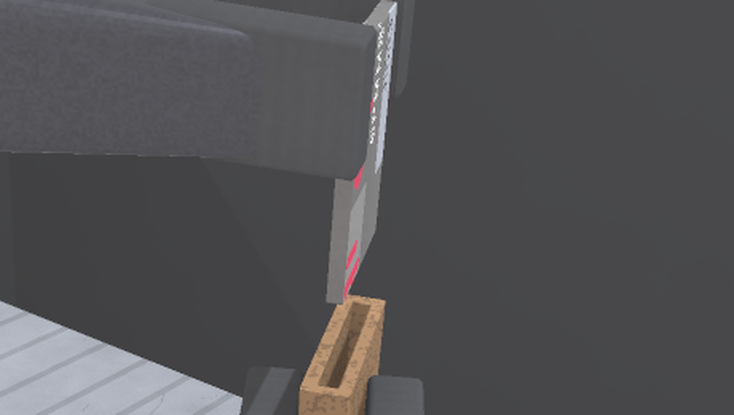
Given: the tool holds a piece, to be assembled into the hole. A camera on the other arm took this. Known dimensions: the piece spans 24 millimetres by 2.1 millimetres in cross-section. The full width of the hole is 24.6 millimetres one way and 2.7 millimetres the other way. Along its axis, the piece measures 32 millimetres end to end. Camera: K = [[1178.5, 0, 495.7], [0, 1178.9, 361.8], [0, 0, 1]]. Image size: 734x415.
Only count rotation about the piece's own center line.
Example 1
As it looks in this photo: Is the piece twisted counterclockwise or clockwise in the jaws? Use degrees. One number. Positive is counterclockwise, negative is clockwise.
0
